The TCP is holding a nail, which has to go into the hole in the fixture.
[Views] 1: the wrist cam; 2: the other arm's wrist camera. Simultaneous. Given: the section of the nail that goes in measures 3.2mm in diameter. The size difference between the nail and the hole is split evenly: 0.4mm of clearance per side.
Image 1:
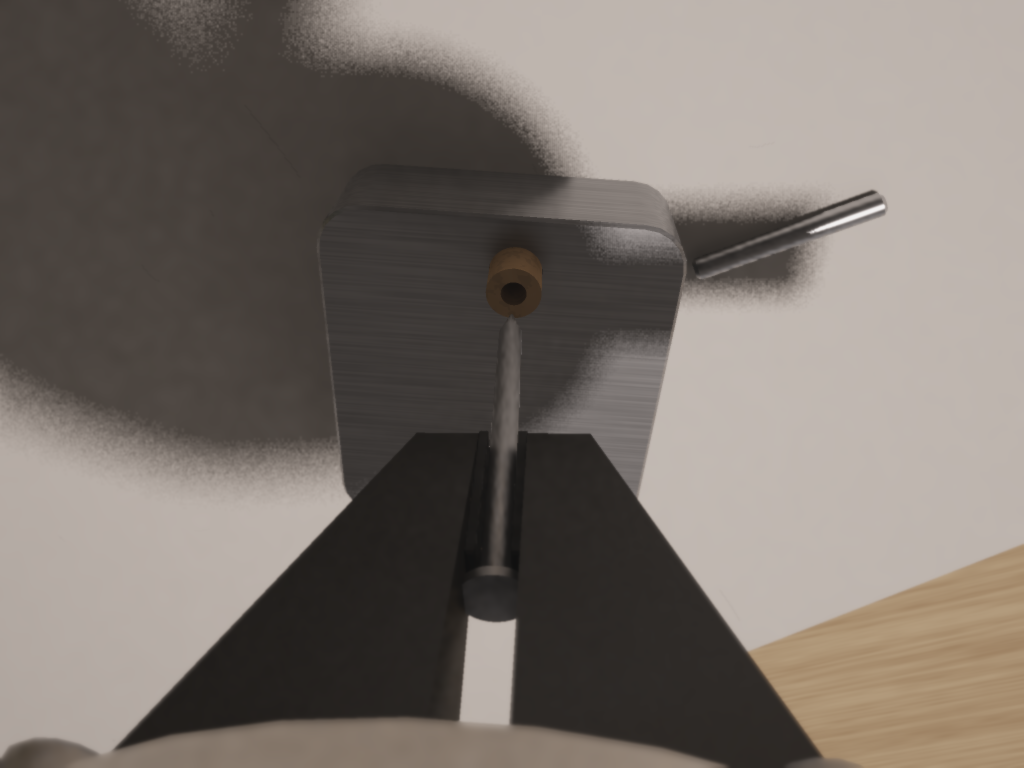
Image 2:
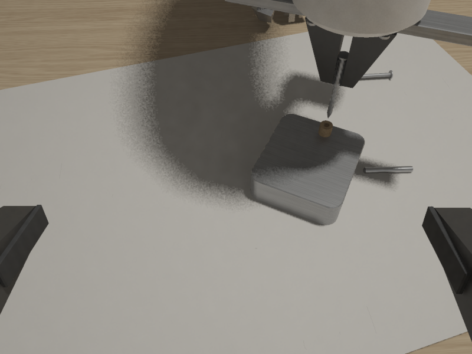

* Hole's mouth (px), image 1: x=513, y=293
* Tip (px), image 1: x=511, y=315
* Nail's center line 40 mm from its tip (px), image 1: x=499, y=522
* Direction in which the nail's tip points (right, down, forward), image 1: [0.03, -0.60, 0.80]
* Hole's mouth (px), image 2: x=326, y=124
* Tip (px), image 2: x=328, y=118
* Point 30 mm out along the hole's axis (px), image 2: x=334, y=89
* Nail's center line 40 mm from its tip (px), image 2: x=340, y=68
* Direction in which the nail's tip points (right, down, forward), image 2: [0.01, 0.59, 0.81]
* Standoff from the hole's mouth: 6 mm
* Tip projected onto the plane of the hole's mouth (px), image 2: x=326, y=125
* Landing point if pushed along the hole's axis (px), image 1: x=513, y=294

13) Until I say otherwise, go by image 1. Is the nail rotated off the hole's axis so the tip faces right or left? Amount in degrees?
Left, 1°

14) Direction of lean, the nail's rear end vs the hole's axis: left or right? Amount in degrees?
Right, 1°

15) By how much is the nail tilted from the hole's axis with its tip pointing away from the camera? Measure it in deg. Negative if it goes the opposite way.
-1
